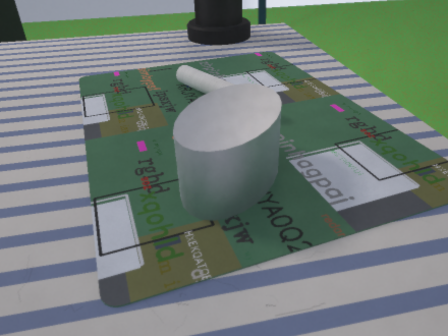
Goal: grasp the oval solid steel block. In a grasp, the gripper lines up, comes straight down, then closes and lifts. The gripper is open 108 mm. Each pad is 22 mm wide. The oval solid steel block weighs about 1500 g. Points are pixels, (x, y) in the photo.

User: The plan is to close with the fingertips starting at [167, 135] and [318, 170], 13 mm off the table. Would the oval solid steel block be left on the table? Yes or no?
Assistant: No
